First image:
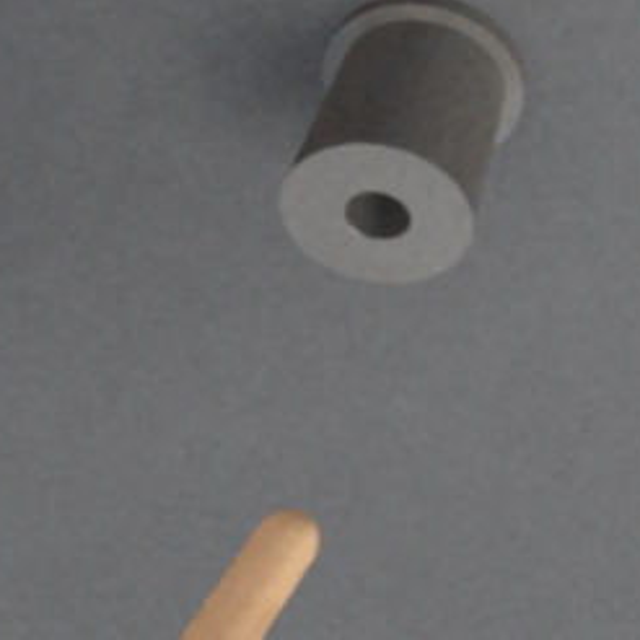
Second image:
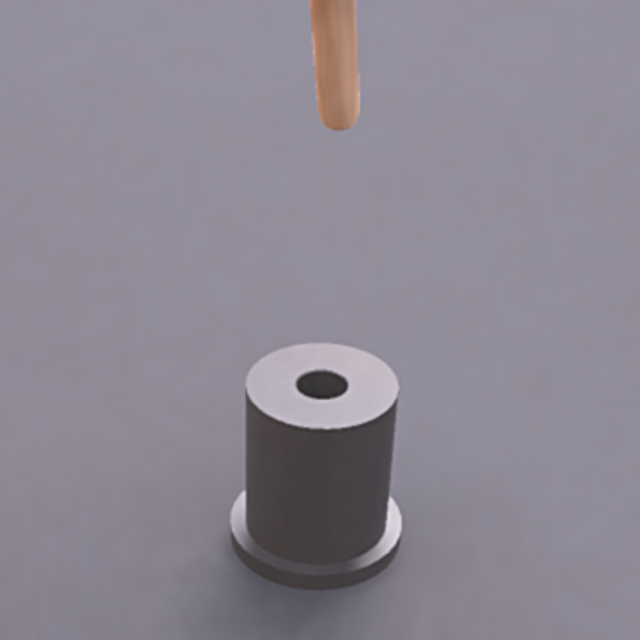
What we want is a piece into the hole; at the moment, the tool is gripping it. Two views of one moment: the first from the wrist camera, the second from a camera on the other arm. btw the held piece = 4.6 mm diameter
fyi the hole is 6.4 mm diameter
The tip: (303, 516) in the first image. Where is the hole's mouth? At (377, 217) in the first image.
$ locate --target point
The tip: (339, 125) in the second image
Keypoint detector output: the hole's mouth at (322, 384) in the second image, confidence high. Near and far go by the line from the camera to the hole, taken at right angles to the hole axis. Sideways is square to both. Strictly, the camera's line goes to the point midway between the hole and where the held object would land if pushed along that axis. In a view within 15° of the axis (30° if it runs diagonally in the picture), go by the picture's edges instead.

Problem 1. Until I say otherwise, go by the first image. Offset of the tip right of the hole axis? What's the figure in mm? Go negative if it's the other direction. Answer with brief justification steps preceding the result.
Tip at (303, 516), hole at (377, 217)
Gap along the axis ≈ 32.0 mm
Pushed straight in, it lands at (402, 218)
Its miss has a component of 24.4 px right
Scale that way ≈ 10.32 px/mm
Offset = 24.4 / 10.32 = 2.4 mm
=> 2.4
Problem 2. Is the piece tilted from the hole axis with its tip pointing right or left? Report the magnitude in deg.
Right, 16°
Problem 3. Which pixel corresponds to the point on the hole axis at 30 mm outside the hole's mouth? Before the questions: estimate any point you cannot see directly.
(278, 491)
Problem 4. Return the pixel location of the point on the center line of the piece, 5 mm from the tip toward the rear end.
(262, 577)
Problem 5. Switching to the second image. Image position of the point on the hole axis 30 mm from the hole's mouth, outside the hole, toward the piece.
(332, 152)
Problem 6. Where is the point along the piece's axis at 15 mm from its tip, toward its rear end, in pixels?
(332, 4)
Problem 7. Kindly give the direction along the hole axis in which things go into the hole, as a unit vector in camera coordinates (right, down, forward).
[0.00, 0.72, 0.70]
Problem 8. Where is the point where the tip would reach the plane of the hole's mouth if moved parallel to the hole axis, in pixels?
(327, 373)
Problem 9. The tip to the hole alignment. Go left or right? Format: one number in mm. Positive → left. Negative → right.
0.7
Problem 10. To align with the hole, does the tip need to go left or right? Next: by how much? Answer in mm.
Left, 0.7 mm
